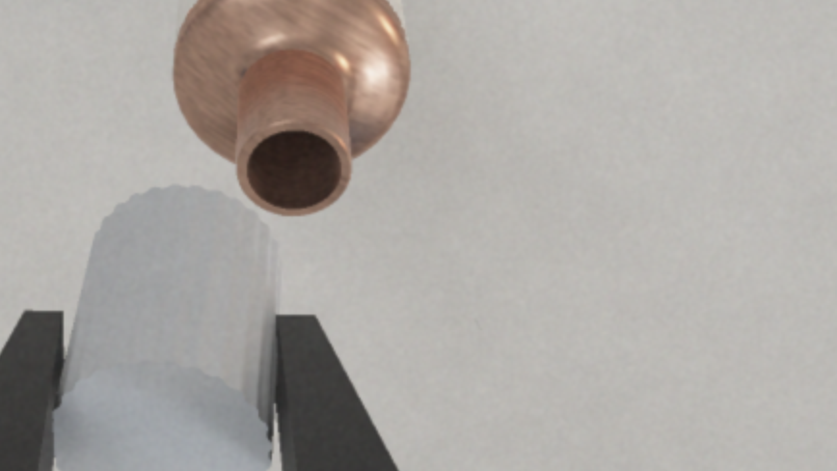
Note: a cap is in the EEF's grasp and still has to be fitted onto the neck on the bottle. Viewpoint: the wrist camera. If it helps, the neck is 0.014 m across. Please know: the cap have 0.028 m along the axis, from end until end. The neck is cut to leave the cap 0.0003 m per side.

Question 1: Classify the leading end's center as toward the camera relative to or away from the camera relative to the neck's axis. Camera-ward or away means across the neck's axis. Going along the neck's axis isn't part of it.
Toward
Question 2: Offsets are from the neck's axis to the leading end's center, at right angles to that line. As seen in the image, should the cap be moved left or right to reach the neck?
Right
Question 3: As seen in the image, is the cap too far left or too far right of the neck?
Too far left
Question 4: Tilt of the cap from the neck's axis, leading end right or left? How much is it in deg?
Right, 2.6°
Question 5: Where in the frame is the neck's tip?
[293, 170]
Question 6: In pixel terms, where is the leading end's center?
[186, 265]
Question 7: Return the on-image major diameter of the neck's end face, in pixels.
116 px
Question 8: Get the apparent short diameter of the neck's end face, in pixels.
96 px
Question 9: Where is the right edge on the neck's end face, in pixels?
[352, 171]
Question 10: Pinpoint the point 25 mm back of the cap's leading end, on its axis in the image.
[162, 425]
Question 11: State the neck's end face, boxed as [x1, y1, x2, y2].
[236, 121, 352, 217]
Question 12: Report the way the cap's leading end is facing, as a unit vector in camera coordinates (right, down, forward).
[0.13, -0.54, 0.83]
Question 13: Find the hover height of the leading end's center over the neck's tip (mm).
27.4 mm
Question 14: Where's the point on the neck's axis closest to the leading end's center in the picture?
[298, 309]
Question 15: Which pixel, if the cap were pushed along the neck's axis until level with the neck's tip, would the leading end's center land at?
[195, 129]
